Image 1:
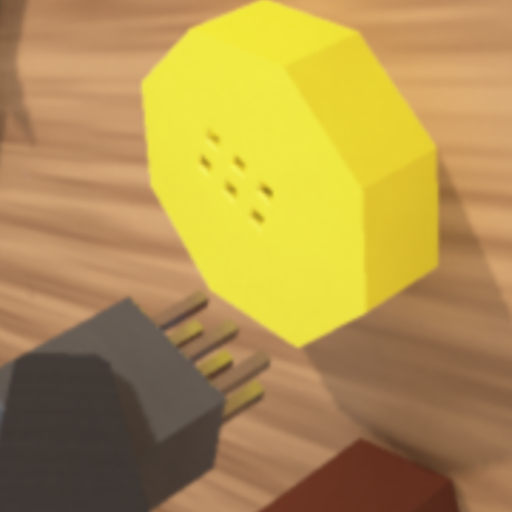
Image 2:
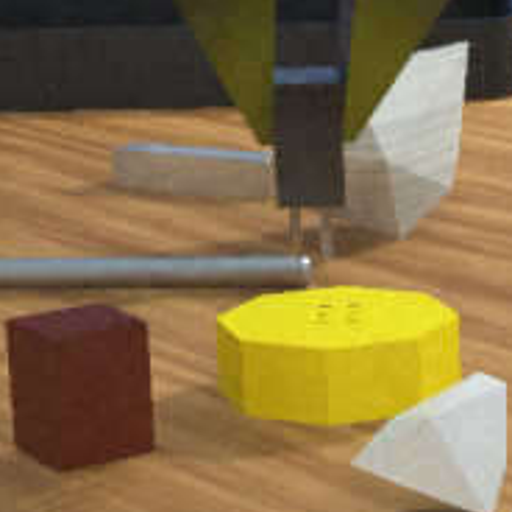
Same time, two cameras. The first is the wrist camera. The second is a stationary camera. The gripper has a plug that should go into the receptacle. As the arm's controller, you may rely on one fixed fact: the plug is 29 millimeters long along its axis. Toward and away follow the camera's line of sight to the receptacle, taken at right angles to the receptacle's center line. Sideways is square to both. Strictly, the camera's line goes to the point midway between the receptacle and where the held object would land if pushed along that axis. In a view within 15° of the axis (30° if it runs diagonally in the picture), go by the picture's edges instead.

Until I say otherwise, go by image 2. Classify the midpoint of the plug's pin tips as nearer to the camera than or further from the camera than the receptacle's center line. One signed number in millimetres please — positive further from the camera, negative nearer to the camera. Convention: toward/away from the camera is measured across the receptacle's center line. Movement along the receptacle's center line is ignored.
-16.8

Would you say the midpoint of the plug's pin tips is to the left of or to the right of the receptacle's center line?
left

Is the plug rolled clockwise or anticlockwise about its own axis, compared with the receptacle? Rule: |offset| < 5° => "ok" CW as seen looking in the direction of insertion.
anticlockwise
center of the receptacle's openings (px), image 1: [234, 178]
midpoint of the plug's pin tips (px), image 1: [231, 343]
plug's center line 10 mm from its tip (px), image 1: [165, 383]
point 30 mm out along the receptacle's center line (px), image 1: [47, 273]
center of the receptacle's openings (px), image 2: [336, 313]
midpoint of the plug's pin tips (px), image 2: [311, 250]
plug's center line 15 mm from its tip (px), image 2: [308, 162]
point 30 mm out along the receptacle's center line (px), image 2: [330, 145]
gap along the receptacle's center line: 15.5 mm
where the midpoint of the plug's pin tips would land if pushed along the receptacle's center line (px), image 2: [315, 339]
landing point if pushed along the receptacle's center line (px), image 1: [323, 286]

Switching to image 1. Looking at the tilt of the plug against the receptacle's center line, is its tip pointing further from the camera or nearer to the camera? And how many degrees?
0°

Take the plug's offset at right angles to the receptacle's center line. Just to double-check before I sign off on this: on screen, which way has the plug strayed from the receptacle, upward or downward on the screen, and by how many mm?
Downward, 16.4 mm
